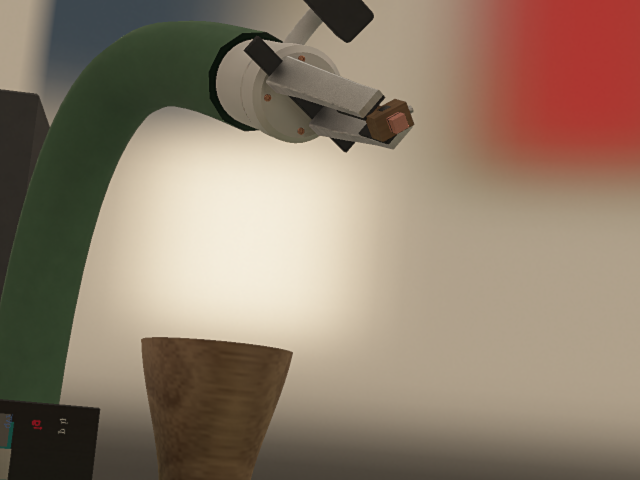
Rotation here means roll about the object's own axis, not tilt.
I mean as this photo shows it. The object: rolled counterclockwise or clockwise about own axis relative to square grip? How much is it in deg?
22° clockwise
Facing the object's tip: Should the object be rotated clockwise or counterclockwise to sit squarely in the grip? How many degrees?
22° counterclockwise
